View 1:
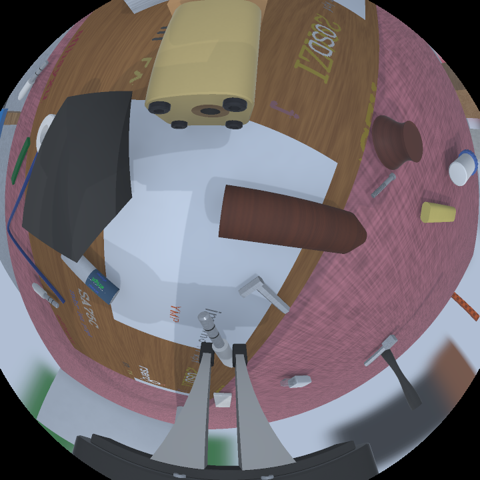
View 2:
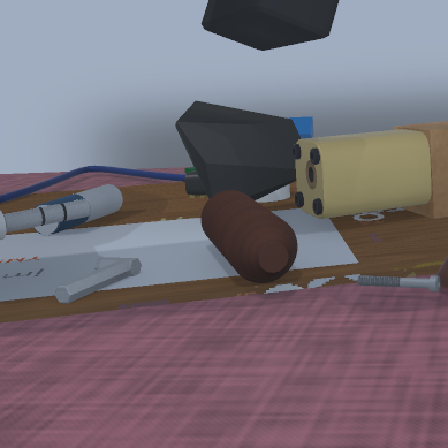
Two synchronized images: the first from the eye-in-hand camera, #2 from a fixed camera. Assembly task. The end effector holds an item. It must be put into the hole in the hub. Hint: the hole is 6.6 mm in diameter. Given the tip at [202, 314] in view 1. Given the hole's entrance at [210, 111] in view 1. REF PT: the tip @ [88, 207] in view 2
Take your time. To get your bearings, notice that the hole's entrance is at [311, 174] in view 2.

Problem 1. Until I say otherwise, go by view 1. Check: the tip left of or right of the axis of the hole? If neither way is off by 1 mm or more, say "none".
Left
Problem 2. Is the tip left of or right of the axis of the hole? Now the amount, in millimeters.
1.5 mm left
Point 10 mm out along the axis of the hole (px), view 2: [288, 177]
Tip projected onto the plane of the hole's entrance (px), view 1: [205, 113]
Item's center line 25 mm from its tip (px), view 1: [217, 340]
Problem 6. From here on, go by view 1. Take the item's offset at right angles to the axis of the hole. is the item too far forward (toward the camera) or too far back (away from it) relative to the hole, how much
too far back, 2.8 mm
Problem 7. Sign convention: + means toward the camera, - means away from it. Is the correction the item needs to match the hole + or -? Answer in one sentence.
The correction is +.
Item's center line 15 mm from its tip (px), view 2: [46, 215]
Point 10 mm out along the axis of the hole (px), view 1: [207, 139]
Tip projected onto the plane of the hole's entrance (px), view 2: [310, 180]
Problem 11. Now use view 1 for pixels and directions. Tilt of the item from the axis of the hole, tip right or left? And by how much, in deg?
17° left
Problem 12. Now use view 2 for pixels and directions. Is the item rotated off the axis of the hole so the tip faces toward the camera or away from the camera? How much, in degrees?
16° away
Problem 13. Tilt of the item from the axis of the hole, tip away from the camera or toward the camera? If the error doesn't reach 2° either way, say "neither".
Away
